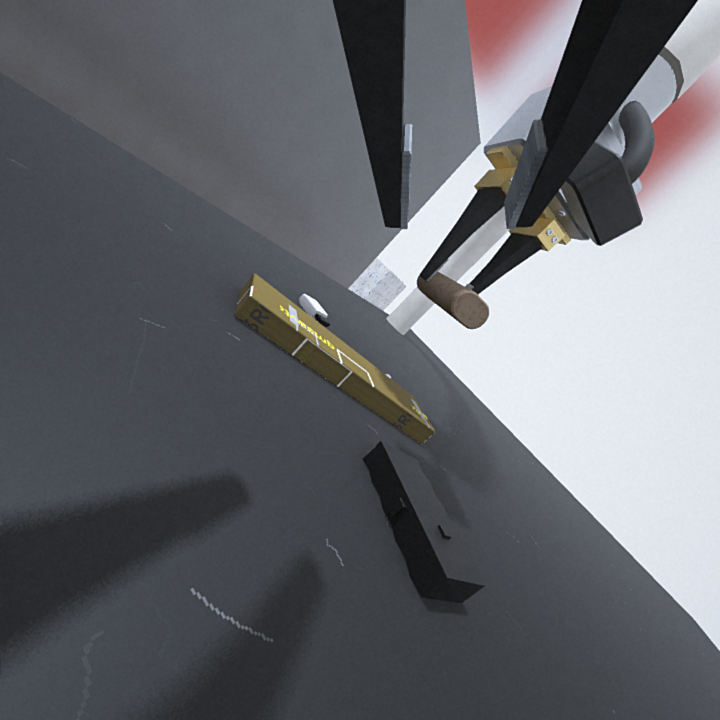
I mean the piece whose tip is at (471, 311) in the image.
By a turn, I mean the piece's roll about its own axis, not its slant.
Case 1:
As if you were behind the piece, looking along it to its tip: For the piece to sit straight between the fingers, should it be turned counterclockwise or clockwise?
counterclockwise
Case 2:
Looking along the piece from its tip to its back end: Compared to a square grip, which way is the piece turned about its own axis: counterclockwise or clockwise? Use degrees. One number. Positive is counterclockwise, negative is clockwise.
+2
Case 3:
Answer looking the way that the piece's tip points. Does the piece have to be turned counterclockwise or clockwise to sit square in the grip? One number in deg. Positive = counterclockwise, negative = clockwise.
+2
